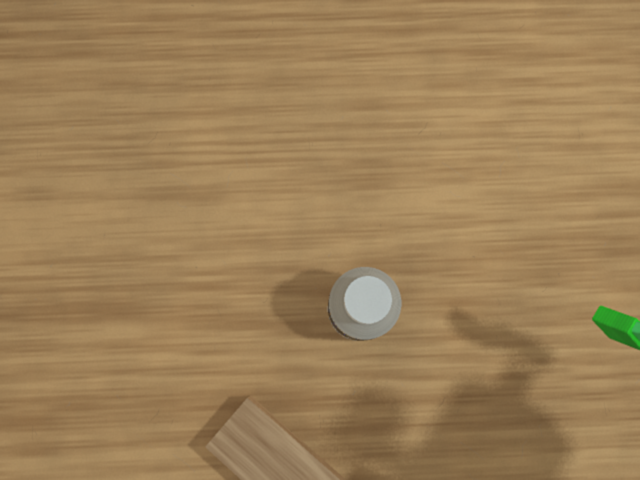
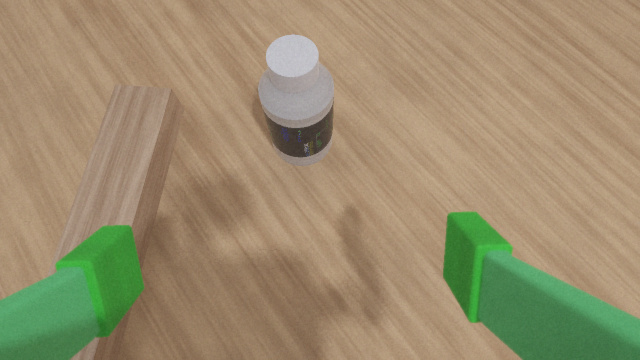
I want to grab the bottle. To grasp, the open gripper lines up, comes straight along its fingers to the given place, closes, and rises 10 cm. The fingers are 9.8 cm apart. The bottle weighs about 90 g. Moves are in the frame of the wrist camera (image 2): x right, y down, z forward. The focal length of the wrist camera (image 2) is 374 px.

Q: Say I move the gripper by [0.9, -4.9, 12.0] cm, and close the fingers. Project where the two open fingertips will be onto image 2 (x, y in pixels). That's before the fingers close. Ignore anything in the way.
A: [243, 142] and [395, 136]

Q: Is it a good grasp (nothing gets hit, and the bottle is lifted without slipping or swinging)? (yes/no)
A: no
